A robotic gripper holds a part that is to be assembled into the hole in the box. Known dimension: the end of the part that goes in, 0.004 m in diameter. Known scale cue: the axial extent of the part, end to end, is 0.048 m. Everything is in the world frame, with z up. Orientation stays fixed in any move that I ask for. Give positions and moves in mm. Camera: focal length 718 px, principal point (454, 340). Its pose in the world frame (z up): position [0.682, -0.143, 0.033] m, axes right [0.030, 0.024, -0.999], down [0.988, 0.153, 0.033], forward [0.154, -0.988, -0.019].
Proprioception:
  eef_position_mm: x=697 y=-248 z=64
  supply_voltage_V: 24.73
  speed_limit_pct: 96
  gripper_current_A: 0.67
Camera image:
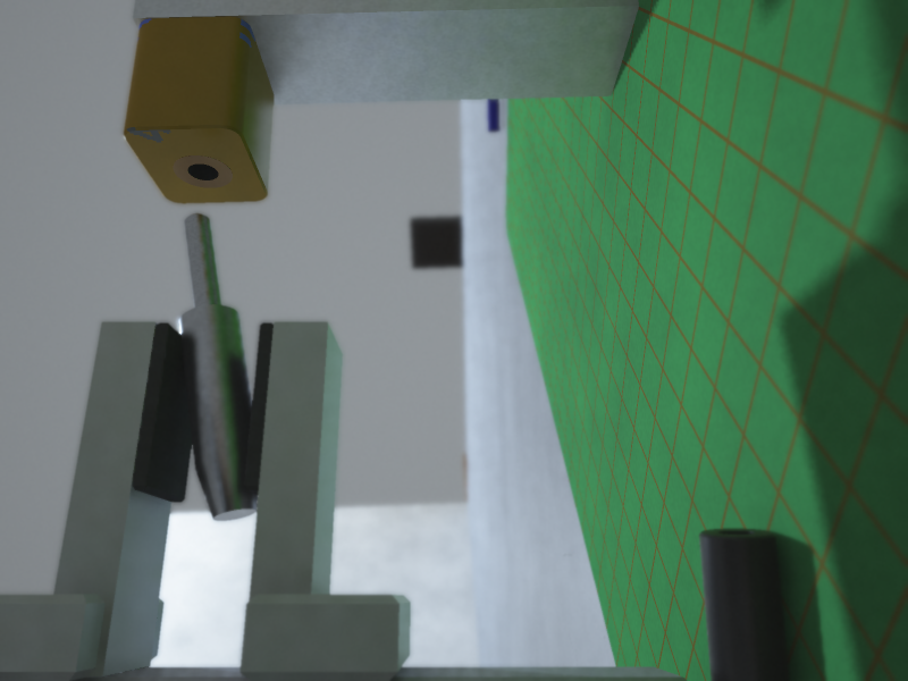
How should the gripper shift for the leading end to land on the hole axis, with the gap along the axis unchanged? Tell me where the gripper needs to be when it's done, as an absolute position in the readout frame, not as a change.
x=697 y=-248 z=64

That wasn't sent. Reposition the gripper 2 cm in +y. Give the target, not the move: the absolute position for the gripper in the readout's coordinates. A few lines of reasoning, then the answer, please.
Now at x=697 y=-248 z=64
Move by x=0 y=20 z=0
x: 697 + 0 = 697
y: -248 + 20 = -228
z: 64 + 0 = 64
=> x=697 y=-228 z=64
